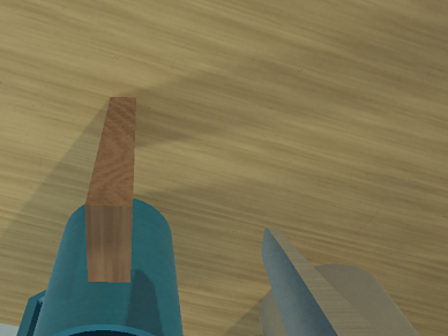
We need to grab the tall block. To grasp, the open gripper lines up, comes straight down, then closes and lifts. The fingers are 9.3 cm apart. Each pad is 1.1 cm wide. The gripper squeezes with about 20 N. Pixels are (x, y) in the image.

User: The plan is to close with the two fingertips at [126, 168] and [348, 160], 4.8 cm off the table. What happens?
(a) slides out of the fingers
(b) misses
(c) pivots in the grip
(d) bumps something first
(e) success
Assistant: d
